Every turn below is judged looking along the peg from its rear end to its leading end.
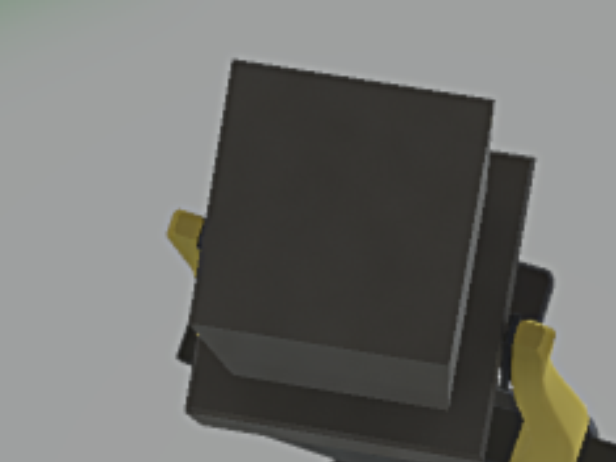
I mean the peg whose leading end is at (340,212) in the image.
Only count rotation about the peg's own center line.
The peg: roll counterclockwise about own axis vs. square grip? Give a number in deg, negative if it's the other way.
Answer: -9
